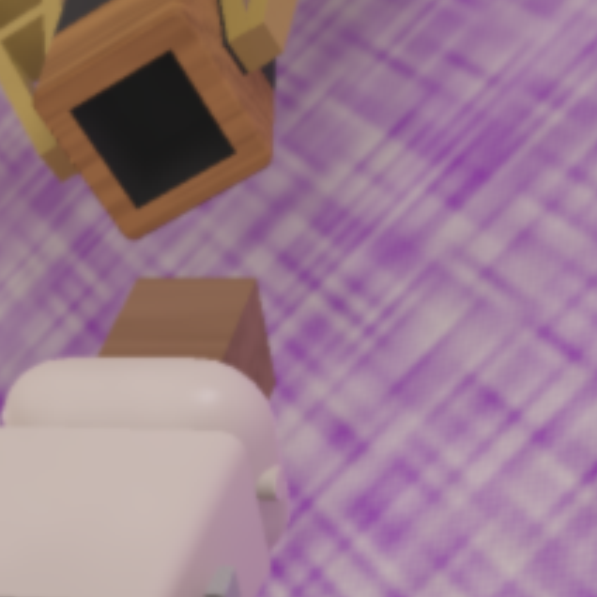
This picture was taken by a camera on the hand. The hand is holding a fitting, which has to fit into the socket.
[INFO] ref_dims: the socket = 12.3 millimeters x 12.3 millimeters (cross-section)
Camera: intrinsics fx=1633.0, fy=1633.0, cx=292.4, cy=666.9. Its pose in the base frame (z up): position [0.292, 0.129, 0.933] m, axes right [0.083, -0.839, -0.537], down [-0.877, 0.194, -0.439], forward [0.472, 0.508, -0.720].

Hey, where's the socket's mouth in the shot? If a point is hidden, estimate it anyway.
(153, 132)

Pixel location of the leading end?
(209, 327)

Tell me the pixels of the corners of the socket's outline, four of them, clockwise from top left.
(68, 110), (170, 48), (237, 153), (136, 210)

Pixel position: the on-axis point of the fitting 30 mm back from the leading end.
(116, 537)

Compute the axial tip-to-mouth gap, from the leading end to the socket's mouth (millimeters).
22.7 mm

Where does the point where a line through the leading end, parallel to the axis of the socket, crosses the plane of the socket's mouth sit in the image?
(219, 220)

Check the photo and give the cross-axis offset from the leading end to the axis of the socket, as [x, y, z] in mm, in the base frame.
[2.9, 0.8, 11.1]

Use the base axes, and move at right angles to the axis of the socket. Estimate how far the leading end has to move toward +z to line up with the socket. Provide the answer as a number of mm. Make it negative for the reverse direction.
+11.1

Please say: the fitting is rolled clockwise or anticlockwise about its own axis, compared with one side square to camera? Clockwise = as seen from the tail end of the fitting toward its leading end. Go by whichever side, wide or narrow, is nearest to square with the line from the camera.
Anticlockwise

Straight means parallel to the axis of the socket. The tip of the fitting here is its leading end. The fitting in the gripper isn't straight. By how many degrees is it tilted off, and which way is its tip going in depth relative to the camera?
8°, tip toward the camera

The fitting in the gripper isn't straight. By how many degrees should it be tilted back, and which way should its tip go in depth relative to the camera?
8°, tip away from the camera

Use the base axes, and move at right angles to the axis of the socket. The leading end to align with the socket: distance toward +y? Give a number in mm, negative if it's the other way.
+0.8

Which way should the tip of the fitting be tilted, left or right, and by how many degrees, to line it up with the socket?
Left, 11 degrees

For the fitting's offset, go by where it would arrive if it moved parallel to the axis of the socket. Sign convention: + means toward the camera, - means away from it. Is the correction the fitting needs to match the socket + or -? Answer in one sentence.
The correction is +.

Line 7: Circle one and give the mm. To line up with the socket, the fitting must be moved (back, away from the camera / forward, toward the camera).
Forward, toward the camera, 8.4 mm

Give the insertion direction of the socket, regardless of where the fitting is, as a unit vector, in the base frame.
[0.93, 0.25, -0.26]

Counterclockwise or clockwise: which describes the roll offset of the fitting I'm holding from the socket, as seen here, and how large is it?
Clockwise, 23°.
